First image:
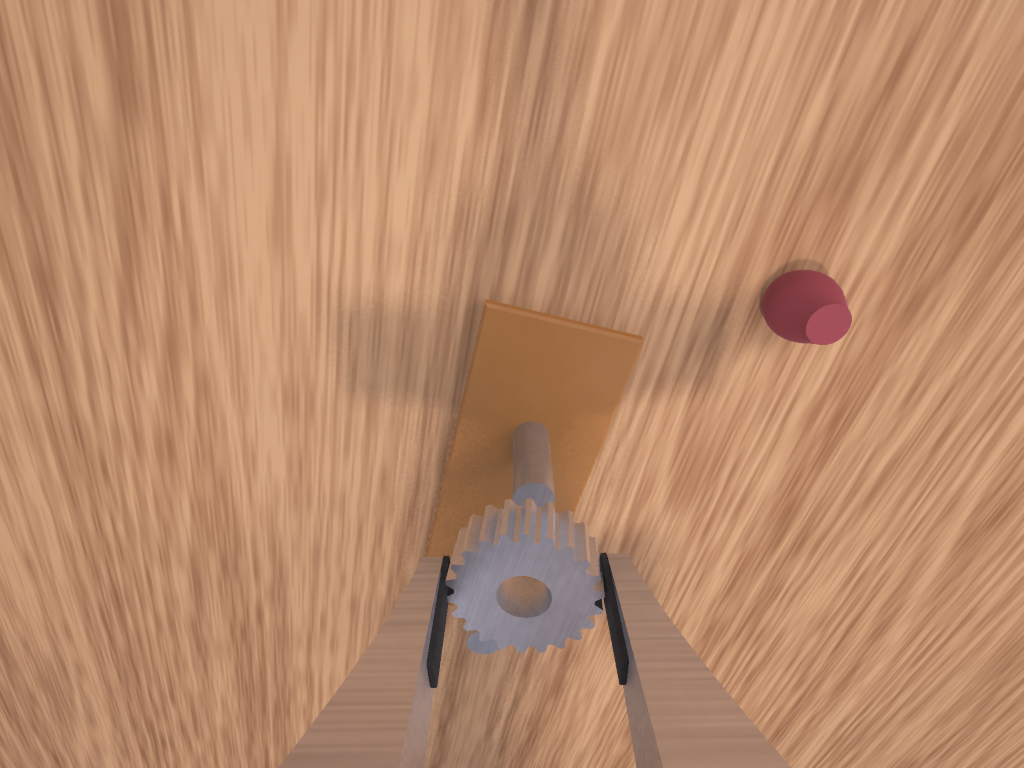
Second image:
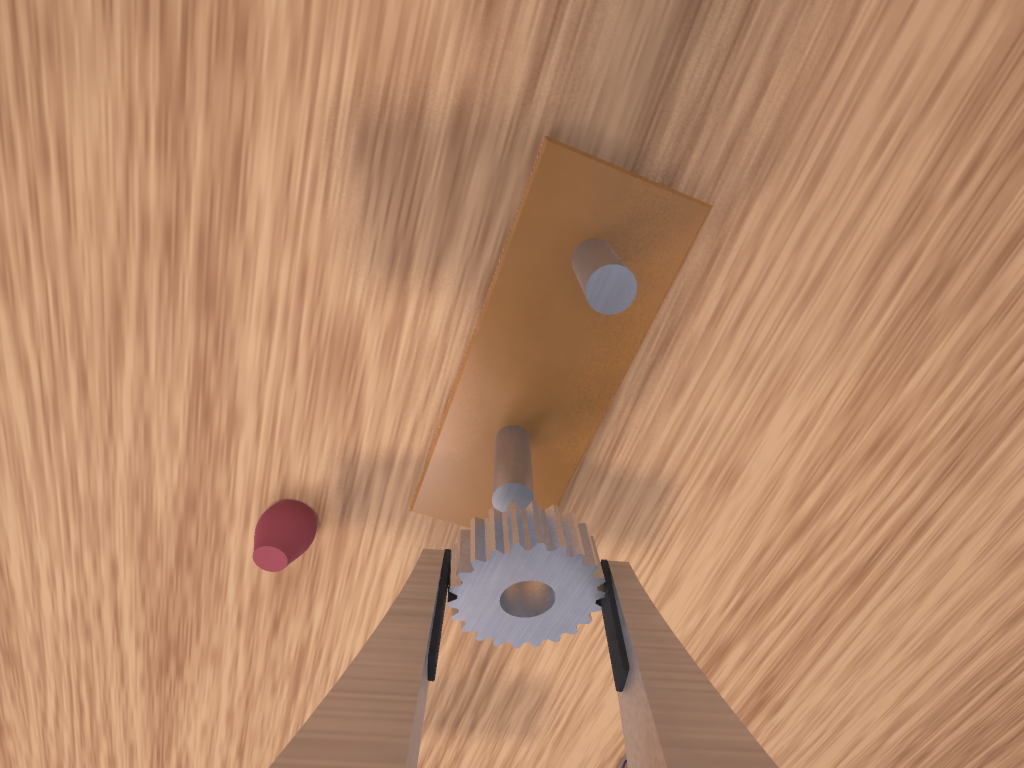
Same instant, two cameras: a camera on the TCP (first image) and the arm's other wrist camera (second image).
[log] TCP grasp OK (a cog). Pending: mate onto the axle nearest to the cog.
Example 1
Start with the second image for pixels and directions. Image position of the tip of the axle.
[513, 500]

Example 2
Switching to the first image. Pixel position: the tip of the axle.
[533, 499]

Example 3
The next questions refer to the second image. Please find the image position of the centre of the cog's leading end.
[522, 556]

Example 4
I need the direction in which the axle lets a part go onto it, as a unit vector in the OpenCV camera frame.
[0.00, -0.44, 0.90]

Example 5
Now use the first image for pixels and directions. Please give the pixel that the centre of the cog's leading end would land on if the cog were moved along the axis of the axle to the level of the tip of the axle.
[525, 499]

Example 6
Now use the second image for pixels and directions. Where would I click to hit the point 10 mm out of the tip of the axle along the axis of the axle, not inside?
[513, 524]

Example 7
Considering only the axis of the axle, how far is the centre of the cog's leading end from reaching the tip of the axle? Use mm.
21.2 mm

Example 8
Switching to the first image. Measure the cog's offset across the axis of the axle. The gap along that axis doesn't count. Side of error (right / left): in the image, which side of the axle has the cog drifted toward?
Left

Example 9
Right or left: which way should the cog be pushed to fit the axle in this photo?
It should be pushed to the right.

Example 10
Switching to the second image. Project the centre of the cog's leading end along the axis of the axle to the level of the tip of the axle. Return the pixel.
[521, 500]

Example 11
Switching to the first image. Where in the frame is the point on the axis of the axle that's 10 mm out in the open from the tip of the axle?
[535, 525]

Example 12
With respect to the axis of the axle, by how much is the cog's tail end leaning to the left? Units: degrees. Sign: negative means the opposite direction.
+4.2

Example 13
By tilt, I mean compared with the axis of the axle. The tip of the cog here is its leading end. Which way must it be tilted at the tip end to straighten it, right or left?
left

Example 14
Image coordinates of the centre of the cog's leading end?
[526, 557]

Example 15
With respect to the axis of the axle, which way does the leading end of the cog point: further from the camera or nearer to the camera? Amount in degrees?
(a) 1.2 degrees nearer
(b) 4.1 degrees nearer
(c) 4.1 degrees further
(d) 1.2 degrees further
c

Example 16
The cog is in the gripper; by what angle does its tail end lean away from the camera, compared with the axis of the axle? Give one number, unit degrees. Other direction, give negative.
-4.1

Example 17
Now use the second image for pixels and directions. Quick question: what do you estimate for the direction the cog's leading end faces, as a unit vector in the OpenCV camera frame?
[-0.07, -0.50, 0.86]

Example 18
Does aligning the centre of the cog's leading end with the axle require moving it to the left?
Yes
